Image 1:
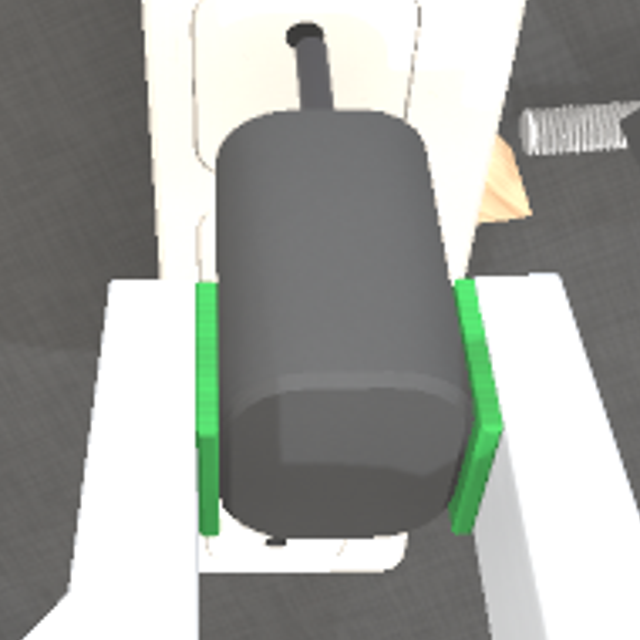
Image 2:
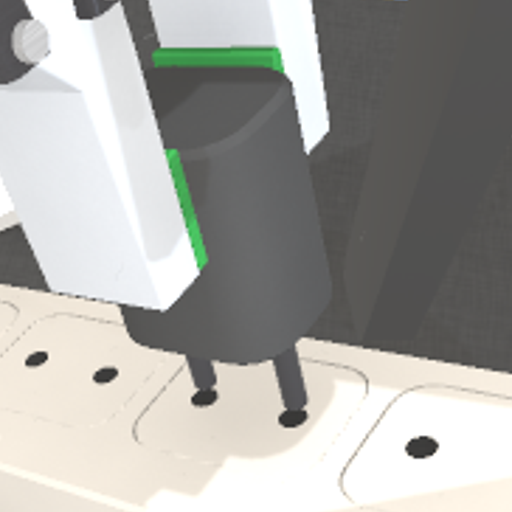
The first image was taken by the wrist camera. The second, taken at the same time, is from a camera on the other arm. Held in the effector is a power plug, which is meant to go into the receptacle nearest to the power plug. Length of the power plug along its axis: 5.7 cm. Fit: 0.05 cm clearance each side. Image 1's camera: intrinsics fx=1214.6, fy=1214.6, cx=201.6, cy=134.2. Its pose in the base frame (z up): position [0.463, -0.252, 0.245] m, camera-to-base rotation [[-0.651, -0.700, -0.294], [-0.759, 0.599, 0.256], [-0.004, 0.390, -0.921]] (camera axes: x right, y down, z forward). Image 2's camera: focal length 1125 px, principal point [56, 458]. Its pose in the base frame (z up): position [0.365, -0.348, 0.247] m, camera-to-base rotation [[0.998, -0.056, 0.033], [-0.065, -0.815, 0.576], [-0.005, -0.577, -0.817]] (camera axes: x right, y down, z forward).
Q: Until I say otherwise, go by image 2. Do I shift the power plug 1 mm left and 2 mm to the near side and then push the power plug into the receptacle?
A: Not yet. That move goes the wrong way. Move the power plug 1 mm left and 2 mm to the far side. Then slide it straight in.

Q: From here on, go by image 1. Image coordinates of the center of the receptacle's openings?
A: [302, 87]

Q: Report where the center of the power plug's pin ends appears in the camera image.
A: [307, 98]

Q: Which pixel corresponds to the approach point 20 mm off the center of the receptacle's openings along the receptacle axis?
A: [311, 191]

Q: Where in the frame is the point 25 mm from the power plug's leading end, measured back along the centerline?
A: [320, 236]

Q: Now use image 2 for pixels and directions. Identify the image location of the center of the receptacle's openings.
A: [247, 407]

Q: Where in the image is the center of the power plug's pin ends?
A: [250, 394]

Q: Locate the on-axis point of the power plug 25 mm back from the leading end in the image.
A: [219, 281]

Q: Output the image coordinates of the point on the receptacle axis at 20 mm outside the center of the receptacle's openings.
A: [223, 321]

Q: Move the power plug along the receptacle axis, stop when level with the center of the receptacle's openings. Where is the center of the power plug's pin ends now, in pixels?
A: [254, 411]

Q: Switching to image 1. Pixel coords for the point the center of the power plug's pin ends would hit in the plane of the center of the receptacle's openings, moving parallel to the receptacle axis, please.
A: [305, 78]
